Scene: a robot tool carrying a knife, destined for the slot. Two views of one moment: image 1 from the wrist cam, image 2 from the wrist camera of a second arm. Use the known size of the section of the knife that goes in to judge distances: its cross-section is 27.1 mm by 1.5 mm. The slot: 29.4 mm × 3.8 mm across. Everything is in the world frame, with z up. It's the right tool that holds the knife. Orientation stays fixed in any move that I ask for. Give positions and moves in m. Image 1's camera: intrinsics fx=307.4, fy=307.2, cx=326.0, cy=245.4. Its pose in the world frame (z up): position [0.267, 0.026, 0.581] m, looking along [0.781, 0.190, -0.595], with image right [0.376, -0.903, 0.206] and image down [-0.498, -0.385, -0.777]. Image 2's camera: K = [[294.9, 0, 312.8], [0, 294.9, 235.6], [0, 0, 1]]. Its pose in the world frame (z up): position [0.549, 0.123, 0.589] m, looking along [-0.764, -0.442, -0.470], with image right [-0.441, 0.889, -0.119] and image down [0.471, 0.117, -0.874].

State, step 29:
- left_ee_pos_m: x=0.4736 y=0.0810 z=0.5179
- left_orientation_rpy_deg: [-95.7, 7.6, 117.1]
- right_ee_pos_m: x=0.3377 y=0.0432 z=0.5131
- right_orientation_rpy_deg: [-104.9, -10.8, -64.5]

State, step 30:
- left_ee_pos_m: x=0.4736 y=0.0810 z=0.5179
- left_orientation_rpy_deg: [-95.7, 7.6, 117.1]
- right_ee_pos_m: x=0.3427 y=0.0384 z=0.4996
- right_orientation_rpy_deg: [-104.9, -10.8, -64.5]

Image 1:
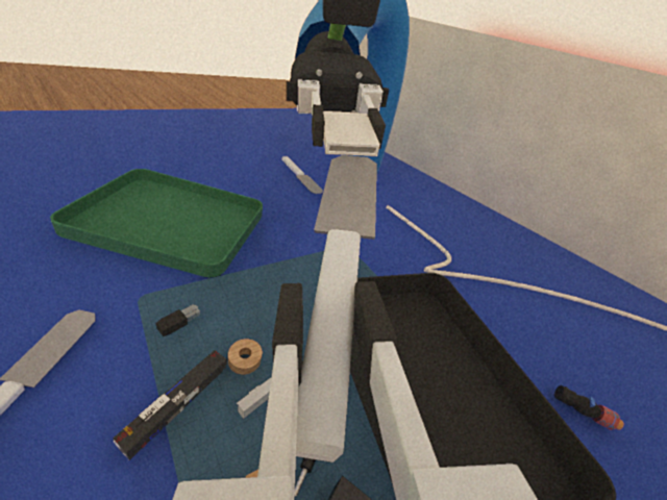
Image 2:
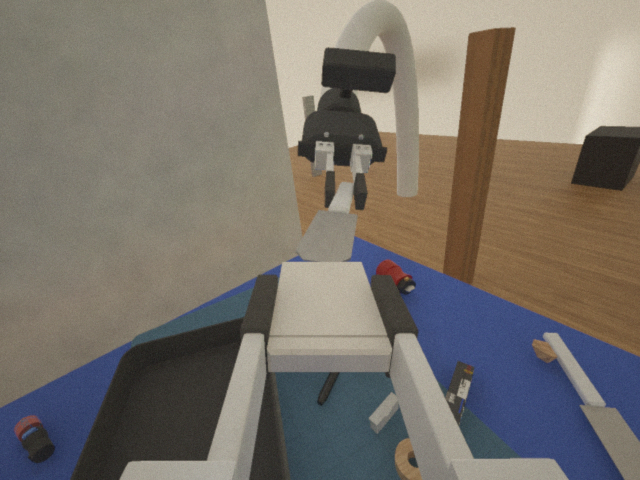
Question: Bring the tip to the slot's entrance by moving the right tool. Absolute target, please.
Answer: x=0.3496 y=0.0426 z=0.5009

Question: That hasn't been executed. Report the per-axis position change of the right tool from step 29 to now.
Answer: x=0.0050 y=-0.0048 z=-0.0135

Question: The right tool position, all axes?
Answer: x=0.3427 y=0.0384 z=0.4996
